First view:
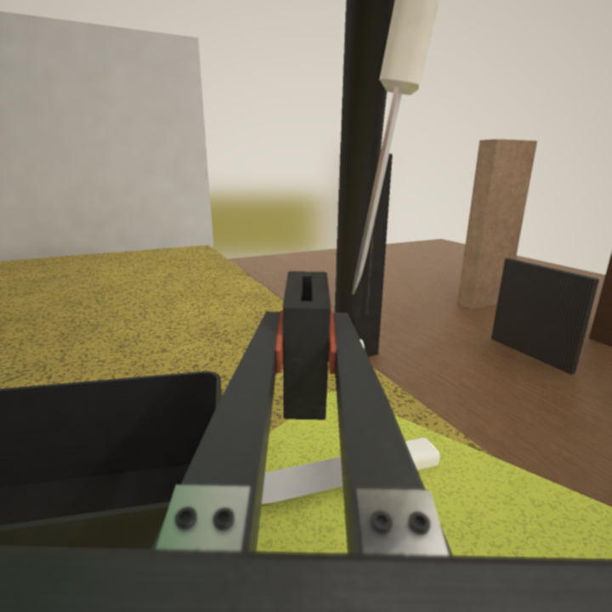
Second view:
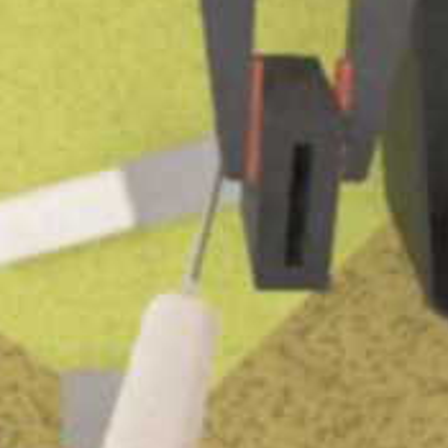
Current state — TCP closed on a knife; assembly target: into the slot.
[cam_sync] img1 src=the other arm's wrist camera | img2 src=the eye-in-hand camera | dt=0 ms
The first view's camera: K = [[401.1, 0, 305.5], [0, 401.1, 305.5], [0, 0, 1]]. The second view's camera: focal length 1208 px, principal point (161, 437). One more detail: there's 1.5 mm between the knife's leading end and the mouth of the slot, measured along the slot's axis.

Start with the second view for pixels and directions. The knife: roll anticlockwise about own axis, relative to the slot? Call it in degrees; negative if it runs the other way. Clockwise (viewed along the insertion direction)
-14
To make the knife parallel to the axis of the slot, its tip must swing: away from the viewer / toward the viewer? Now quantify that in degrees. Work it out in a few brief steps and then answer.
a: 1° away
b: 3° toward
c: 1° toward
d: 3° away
Tip at (208, 209)
50 mm back along its center line: (185, 301)
If it were straight, that would be at (220, 308)
The difference has a component of 13.2 px toward the viewer
At about 5.0 px/mm, that's 13.2 / 5.0 = 2.6 mm
Its rear end leans asin(2.6 / 50) = 3° that way, so its tip points away from the viewer
So: b
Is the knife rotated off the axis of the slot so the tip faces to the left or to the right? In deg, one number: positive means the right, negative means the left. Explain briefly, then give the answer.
Tip at (208, 209)
50 mm back along its center line: (185, 301)
If it were straight, that would be at (220, 308)
The difference has a component of 32.7 px to the left
At about 5.49 px/mm, that's 32.7 / 5.49 = 6.0 mm
Its rear end leans asin(6.0 / 50) = 7° that way, so its tip points to the right
So: +7
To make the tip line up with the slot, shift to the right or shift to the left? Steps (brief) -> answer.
Tip at (208, 209), slot at (298, 206)
Gap along the axis ≈ 1.5 mm
Pushed straight in, it lands at (208, 206)
Its miss has a component of 88.6 px to the left
Scale that way ≈ 4.61 px/mm
Offset = 88.6 / 4.61 = 19.2 mm
So: right
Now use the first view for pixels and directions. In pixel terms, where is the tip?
(356, 284)
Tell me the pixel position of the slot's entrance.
(307, 287)
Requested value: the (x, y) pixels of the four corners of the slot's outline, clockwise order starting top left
(302, 276), (312, 276), (313, 301), (300, 301)
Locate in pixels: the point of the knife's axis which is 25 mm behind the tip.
(370, 222)
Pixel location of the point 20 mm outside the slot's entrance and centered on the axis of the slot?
(308, 238)
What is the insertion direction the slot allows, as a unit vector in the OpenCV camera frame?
[-0.02, 0.92, 0.40]
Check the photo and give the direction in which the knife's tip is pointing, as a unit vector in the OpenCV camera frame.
[-0.15, 0.90, 0.41]
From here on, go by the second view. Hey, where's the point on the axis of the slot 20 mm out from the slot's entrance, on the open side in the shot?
(309, 241)
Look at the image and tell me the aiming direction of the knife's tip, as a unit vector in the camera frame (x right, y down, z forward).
[0.12, -0.50, 0.86]
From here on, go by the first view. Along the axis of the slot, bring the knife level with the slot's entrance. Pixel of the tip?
(356, 288)
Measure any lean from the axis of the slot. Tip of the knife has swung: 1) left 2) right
1
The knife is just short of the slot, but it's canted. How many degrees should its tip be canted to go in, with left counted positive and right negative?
-7°
